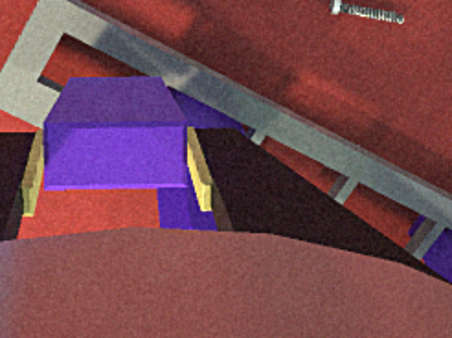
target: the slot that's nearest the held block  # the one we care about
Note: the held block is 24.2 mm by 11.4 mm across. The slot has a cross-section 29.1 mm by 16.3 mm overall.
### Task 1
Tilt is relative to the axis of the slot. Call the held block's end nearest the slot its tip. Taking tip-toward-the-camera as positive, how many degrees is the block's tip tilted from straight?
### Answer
-17 degrees
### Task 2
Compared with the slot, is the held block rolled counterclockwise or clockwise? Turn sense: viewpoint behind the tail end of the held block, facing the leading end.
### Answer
Counterclockwise
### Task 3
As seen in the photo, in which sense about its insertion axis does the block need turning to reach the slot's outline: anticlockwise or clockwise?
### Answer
clockwise
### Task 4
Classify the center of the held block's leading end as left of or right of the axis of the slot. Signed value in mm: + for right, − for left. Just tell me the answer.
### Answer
5.1
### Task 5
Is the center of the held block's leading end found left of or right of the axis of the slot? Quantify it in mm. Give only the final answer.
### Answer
Right, 5.1 mm
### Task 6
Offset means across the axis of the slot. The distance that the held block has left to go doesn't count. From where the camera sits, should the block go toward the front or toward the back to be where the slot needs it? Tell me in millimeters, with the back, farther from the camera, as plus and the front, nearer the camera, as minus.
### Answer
-2.0 mm
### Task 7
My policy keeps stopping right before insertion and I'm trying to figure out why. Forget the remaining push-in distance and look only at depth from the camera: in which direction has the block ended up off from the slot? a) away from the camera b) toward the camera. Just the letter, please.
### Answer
a
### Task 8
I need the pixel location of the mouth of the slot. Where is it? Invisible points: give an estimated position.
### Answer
[97, 80]
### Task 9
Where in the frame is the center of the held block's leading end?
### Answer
[115, 97]
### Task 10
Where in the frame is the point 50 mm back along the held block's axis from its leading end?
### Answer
[115, 123]
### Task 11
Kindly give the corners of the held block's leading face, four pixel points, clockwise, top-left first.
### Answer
[73, 80], [157, 79], [157, 114], [74, 115]
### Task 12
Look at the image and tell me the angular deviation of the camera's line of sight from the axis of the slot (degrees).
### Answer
22°
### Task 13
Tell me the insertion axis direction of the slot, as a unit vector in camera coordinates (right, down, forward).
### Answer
[-0.05, -0.36, 0.93]
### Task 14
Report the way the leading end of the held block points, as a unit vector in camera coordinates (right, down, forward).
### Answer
[-0.06, -0.08, 0.99]
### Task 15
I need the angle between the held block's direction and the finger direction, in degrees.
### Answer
8°
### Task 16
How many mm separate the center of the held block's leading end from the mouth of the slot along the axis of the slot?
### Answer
6.8 mm
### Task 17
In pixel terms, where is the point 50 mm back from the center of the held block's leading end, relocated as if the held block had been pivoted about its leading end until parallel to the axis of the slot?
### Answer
[115, 188]
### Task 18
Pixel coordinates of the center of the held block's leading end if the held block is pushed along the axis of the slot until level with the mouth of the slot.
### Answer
[115, 87]
